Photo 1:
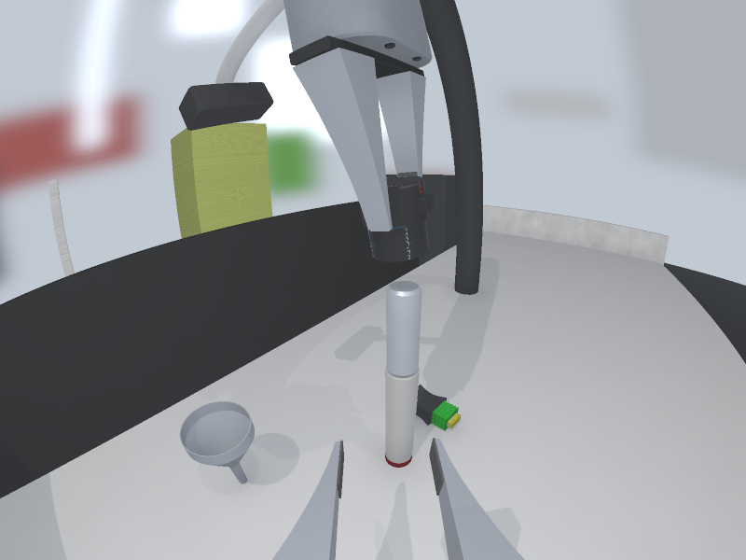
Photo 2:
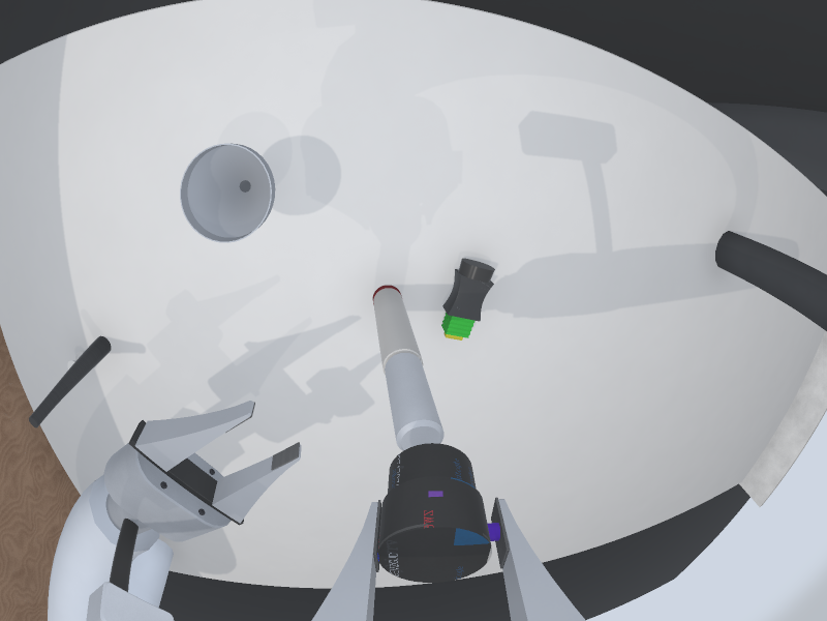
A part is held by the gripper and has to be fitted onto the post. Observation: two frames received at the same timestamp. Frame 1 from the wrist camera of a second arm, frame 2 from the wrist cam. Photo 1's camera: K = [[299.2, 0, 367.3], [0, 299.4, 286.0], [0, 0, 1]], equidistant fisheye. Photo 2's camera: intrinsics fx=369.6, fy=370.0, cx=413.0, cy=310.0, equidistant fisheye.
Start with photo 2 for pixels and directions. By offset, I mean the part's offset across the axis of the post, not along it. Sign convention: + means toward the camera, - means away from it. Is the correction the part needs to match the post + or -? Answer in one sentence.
The correction is -.
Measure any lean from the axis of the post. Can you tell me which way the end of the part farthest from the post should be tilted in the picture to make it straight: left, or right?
Right
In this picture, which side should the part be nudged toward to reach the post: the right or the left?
It should be nudged toward the left.
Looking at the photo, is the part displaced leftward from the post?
No
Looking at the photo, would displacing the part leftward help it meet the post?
Yes
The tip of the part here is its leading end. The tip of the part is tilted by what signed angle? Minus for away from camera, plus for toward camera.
-5°
